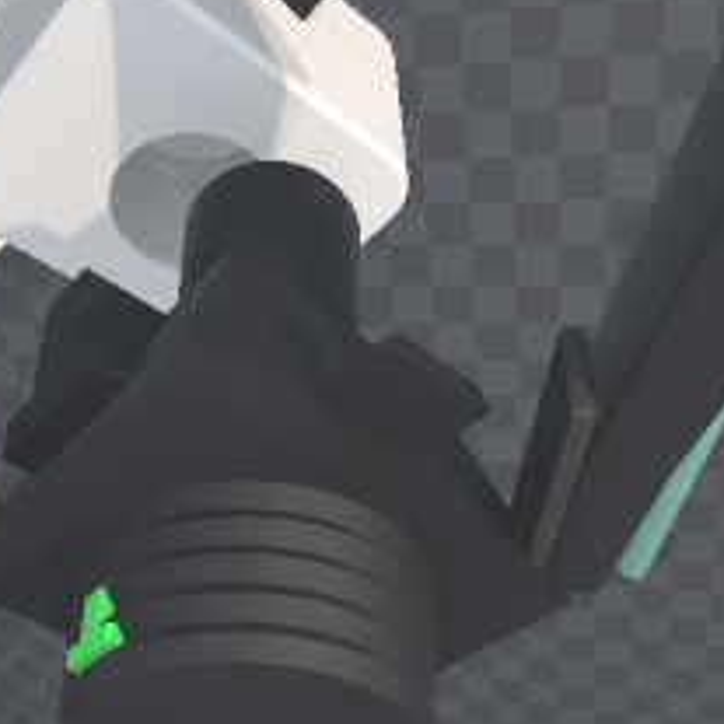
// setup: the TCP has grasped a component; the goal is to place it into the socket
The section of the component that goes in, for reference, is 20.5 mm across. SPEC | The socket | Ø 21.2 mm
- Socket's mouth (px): (194, 205)
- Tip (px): (273, 230)
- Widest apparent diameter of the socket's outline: 170 px
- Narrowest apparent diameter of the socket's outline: 136 px
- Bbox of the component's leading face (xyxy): [190, 160, 355, 293]
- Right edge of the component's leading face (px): (355, 234)
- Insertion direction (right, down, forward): [-0.03, -0.86, 0.50]
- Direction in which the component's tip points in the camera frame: [0.03, -0.85, 0.52]
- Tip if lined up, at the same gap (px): (193, 260)
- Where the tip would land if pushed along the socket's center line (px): (271, 175)
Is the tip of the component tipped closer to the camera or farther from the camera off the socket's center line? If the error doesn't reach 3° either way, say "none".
none
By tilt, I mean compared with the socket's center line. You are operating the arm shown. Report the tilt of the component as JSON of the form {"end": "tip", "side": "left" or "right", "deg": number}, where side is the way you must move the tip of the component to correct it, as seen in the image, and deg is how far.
{"end": "tip", "side": "left", "deg": 3}
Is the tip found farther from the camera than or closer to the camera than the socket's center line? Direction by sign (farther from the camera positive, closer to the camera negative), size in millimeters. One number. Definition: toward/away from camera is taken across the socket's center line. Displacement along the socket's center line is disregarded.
-4.7
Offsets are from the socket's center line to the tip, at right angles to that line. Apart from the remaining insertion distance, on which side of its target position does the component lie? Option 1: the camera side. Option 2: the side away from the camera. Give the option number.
1
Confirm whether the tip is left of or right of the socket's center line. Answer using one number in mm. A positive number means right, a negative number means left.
9.5
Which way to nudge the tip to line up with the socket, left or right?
Left
